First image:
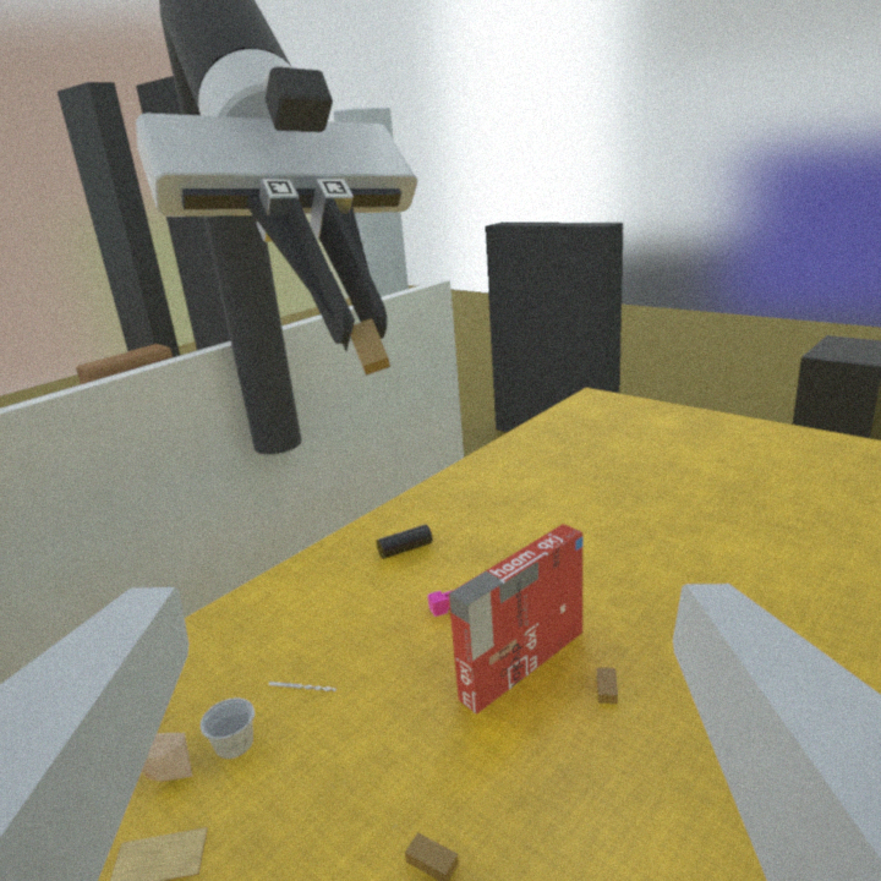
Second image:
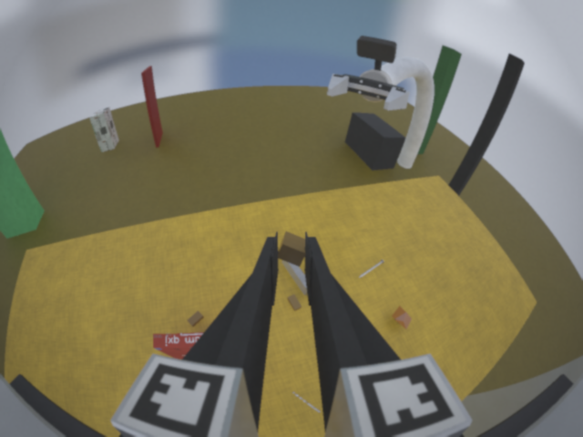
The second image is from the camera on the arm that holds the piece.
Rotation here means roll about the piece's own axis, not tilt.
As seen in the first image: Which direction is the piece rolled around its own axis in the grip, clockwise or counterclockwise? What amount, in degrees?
counterclockwise, 23°
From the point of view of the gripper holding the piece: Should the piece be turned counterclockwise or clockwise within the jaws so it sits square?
counterclockwise
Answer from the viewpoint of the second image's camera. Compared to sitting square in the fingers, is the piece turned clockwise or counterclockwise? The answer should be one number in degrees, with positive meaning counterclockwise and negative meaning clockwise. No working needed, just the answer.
-23
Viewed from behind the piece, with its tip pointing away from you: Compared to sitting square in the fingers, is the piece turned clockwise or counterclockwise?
clockwise
